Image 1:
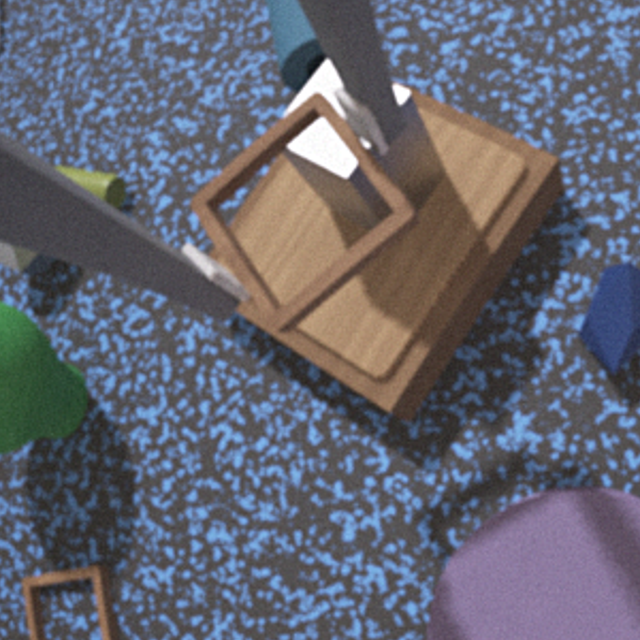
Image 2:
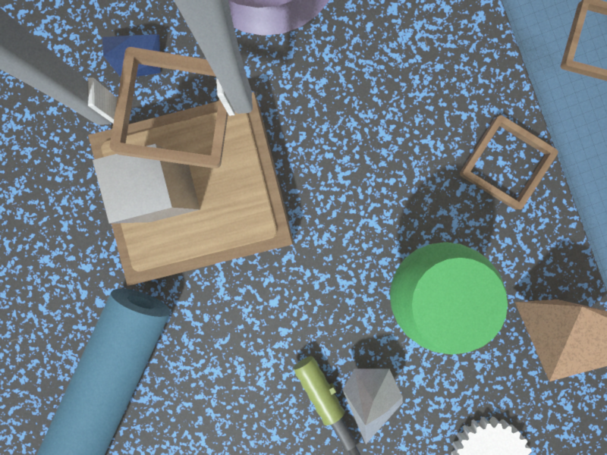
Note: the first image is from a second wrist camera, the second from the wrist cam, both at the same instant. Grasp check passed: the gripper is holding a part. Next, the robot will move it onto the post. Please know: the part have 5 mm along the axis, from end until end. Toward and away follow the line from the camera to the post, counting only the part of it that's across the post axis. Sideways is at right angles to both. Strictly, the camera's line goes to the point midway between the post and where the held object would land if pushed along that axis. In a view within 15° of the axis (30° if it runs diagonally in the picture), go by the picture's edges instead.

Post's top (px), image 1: [337, 113]
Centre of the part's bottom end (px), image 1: [305, 213]
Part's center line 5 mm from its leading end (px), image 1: [294, 206]
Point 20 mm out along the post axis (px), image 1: [307, 66]
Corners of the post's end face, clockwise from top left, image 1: [330, 57], [410, 91], [346, 176], [268, 136]
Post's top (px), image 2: [132, 183]
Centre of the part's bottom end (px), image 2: [175, 111]
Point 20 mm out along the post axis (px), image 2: [106, 178]
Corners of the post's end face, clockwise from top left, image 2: [92, 160], [155, 143], [171, 207], [109, 223]
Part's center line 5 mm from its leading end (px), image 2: [172, 106]
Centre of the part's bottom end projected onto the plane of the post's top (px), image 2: [187, 120]
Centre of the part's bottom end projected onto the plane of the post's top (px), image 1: [328, 238]
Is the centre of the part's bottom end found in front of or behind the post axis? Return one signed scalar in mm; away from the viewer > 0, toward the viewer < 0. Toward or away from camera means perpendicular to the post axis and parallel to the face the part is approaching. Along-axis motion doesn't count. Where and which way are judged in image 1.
-26.2
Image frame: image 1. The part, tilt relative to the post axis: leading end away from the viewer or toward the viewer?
Away
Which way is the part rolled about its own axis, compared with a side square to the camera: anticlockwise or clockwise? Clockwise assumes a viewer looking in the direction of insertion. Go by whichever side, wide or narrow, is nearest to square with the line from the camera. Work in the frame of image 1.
Clockwise
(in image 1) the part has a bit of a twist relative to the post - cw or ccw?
cw
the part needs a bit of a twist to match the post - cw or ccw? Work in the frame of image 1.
ccw
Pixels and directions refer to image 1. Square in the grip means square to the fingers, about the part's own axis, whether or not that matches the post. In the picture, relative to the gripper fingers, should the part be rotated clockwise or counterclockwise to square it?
It should be rotated counterclockwise.
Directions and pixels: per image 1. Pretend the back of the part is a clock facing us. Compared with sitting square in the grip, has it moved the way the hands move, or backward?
It has moved the way the hands move, 11°.
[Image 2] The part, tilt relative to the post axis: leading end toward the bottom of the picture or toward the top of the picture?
Down
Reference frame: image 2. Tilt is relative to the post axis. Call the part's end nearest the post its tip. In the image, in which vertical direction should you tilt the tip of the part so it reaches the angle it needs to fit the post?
Up
